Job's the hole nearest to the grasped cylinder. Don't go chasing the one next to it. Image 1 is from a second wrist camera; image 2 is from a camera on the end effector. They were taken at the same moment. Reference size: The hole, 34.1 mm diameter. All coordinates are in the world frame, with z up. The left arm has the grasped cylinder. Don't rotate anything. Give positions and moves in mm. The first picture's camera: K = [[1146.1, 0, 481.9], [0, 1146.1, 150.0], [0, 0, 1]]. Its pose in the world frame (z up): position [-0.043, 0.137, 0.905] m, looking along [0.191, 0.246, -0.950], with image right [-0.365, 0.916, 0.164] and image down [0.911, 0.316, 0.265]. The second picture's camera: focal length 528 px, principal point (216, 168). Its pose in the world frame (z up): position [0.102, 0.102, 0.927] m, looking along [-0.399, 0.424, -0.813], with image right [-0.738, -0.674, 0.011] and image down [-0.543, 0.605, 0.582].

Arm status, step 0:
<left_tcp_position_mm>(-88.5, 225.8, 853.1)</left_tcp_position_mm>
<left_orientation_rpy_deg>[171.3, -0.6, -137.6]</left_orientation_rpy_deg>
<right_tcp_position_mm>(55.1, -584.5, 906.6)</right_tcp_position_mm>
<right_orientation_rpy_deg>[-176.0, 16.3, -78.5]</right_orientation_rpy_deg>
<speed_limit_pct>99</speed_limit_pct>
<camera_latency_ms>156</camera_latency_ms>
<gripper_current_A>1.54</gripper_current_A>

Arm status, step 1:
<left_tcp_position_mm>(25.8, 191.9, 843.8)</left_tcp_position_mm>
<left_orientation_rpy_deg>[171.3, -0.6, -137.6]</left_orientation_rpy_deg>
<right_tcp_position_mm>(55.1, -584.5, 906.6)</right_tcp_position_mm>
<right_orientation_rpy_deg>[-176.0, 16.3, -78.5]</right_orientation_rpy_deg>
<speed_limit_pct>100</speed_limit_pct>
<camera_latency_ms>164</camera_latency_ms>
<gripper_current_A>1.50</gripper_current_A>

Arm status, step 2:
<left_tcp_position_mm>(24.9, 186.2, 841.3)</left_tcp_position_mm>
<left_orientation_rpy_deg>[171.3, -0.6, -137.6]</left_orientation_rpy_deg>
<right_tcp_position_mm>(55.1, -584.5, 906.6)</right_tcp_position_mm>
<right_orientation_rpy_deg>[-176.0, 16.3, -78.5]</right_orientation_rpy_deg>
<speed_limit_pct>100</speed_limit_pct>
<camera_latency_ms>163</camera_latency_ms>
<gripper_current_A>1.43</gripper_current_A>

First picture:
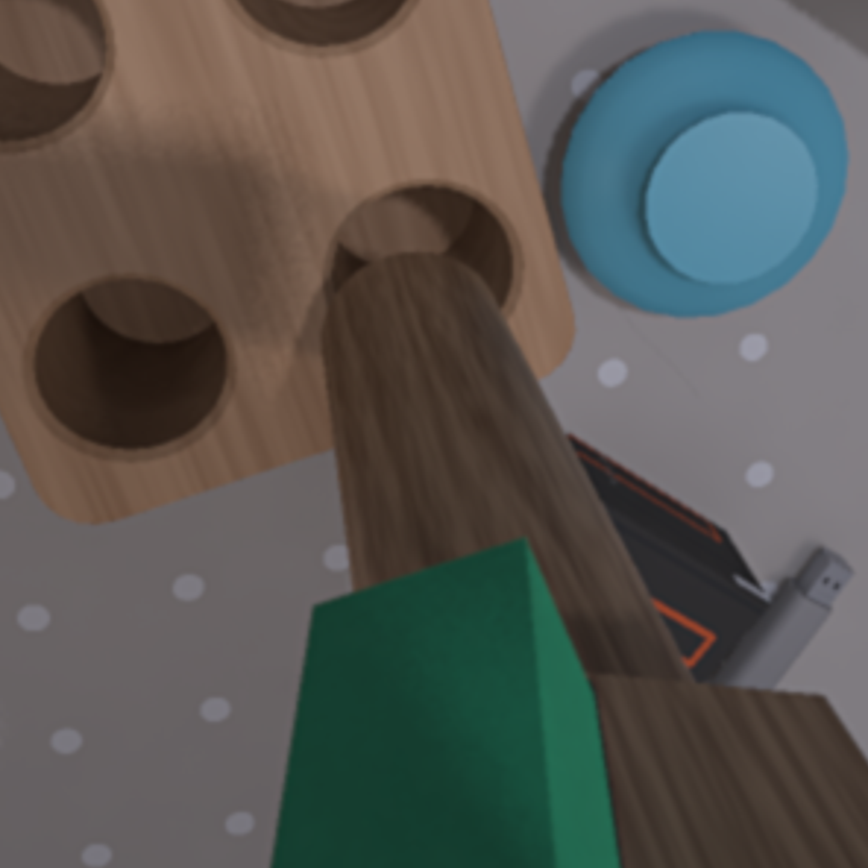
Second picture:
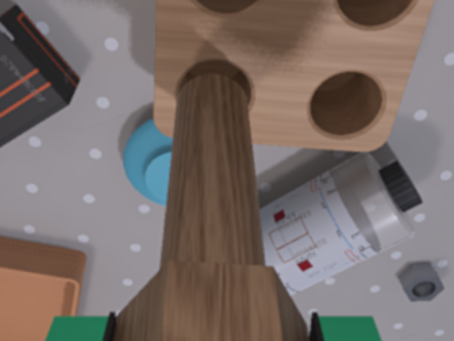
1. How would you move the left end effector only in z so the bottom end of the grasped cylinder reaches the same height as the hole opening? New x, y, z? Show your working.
Now at (24.9, 186.2, 841.3)
Move by (0.0, 0.0, -19.2)
x: 24.9 + 0.0 = 24.9
y: 186.2 + 0.0 = 186.2
z: 841.3 - 19.2 = 822.1
Answer: (24.9, 186.2, 822.1)

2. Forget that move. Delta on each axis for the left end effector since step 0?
(113.4, -39.6, -11.8)
